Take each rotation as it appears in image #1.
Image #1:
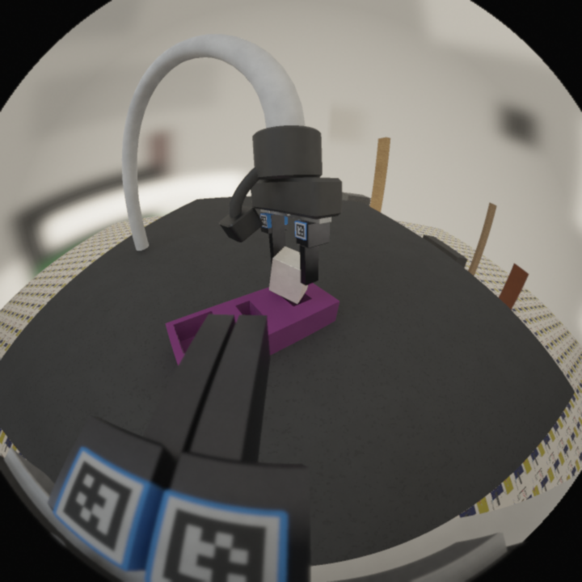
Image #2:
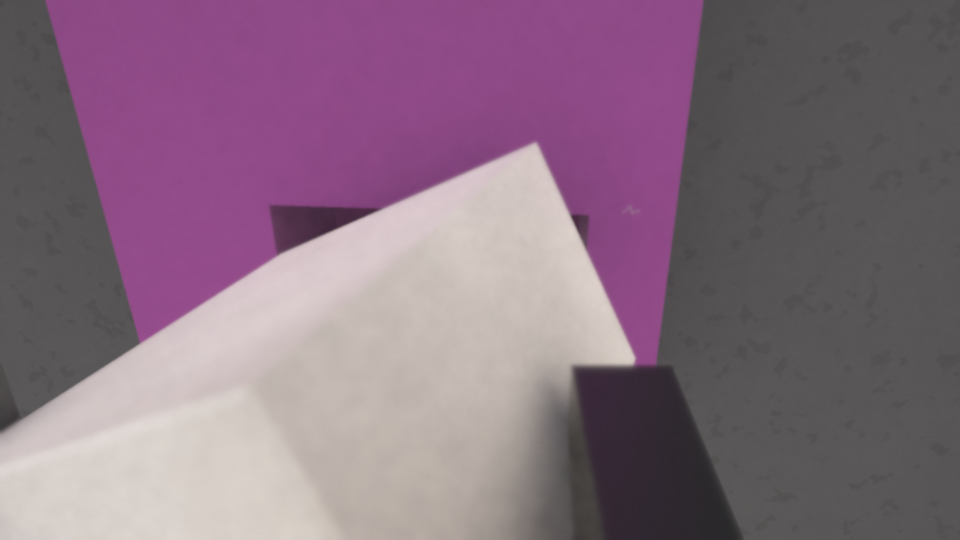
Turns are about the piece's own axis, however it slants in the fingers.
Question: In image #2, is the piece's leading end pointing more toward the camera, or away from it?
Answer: away
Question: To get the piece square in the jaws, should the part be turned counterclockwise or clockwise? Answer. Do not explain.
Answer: clockwise
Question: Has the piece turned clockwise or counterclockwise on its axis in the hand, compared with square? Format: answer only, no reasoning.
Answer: counterclockwise
